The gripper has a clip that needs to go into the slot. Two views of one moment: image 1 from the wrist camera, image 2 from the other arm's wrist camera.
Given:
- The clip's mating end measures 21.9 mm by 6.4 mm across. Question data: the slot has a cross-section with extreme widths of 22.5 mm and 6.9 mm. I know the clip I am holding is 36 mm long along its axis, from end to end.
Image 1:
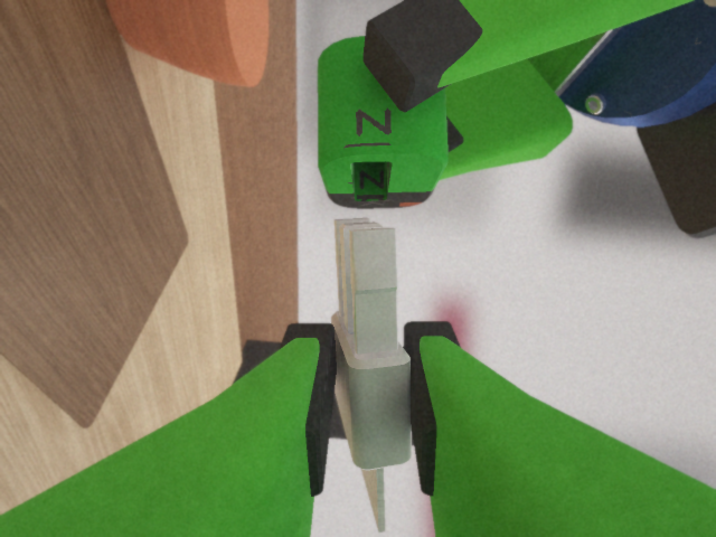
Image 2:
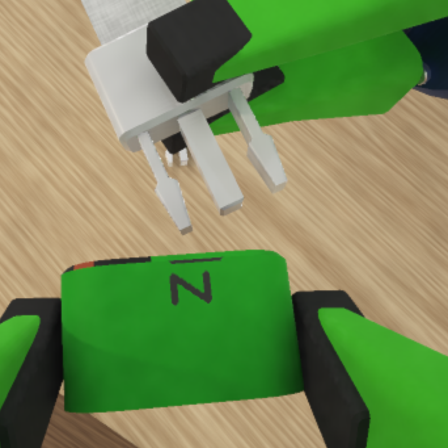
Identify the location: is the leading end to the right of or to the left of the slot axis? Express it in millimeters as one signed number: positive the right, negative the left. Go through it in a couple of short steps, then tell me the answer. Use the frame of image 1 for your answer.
Leading end at [360, 223], slot at [370, 184]
Gap along the axis ≈ 10.0 mm
Pushed straight in, it lands at [359, 164]
Its miss has a component of 10.8 px to the left
Scale that way ≈ 5.6 px/mm
Offset = 10.8 / 5.6 = 1.9 mm
Answer: -1.9
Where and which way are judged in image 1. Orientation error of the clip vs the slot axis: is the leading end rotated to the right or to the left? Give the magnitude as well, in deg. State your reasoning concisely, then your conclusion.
Leading end at [360, 223]
30 mm back along its center line: [367, 391]
If it were straight, that would be at [363, 413]
The difference has a component of 3.1 px to the right
At about 6.0 px/mm, that's 3.1 / 6.0 = 0.5 mm
Its back end leans asin(0.5 / 30) = 1° that way, so its leading end points to the left
Answer: 1° left
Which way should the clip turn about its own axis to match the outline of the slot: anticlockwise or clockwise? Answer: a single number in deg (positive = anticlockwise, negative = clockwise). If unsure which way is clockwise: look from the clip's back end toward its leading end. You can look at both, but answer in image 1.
11
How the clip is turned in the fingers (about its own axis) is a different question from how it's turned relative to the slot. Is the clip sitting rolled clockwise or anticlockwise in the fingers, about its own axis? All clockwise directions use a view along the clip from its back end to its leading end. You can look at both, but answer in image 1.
Clockwise
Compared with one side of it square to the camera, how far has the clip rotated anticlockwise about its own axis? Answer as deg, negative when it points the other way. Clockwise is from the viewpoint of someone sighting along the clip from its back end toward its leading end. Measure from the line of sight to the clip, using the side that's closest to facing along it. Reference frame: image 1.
-11
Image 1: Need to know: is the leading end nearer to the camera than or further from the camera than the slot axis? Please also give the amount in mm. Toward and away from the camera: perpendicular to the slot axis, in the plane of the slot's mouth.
10.0 mm nearer
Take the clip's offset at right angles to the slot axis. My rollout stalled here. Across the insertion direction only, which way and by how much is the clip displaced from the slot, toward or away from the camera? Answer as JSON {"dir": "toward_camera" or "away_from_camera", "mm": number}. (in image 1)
{"dir": "toward_camera", "mm": 10.0}
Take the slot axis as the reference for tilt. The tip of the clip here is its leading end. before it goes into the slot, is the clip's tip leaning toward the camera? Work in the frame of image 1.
yes
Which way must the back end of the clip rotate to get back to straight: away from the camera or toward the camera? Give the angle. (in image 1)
Toward the camera, 19°
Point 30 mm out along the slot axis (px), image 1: [374, 343]
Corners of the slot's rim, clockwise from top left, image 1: [350, 162], [392, 161], [386, 200], [354, 201]
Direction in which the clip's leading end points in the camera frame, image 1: [-0.04, -0.98, -0.21]
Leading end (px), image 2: [232, 209]
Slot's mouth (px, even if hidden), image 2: [181, 268]
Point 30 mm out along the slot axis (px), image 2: [166, 101]
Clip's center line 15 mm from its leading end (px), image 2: [196, 134]
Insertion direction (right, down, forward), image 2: [0.08, 0.97, -0.24]
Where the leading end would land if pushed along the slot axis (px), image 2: [239, 266]
